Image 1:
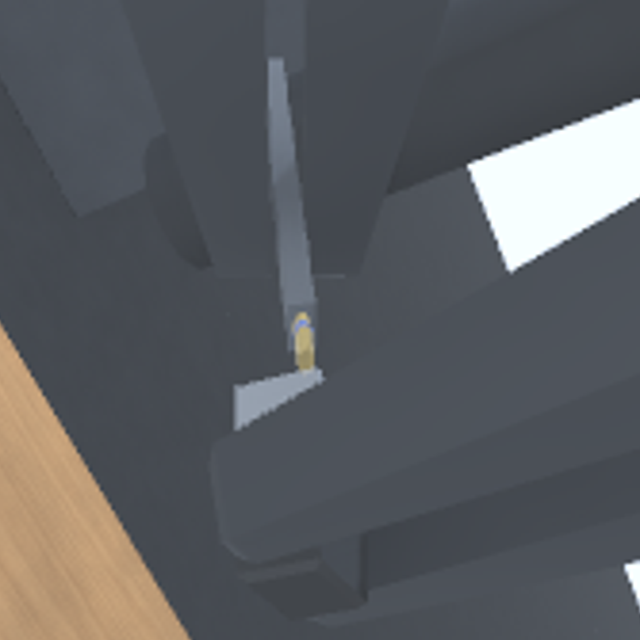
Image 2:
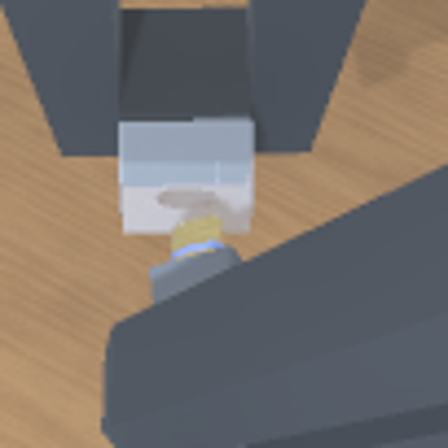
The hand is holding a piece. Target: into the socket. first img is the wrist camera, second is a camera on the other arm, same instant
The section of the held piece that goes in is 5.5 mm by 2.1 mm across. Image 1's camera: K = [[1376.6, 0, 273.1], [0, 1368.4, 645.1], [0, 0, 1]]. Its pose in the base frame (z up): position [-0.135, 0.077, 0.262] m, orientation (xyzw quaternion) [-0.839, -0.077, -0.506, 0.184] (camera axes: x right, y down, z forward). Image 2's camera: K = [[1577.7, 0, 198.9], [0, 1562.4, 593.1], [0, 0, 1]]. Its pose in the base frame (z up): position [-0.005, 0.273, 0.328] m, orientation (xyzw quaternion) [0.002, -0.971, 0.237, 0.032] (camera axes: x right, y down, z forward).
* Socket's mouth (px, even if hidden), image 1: (300, 405)
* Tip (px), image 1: (306, 362)
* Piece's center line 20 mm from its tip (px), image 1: (288, 226)
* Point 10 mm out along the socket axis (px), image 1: (298, 332)
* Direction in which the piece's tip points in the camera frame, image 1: [0.10, 0.91, -0.41]
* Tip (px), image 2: (196, 225)
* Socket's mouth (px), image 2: (186, 198)
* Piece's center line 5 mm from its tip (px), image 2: (196, 265)
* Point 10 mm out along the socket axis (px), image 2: (187, 272)
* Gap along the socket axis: 4.9 mm
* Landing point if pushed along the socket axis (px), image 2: (195, 189)
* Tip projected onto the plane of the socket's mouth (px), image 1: (307, 399)
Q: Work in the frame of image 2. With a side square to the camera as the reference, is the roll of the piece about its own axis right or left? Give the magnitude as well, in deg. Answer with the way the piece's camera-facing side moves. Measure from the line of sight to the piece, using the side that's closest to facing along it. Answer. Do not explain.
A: 24° left
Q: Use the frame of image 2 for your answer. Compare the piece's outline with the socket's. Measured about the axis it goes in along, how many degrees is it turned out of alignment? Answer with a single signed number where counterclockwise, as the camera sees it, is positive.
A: +24 degrees
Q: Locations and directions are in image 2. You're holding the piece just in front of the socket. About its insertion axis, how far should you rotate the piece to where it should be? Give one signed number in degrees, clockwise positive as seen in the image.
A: +24°
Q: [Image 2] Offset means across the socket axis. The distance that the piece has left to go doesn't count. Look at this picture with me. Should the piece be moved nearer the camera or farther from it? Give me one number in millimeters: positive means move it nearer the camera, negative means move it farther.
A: -1.3 mm
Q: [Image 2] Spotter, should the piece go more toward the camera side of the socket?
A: No
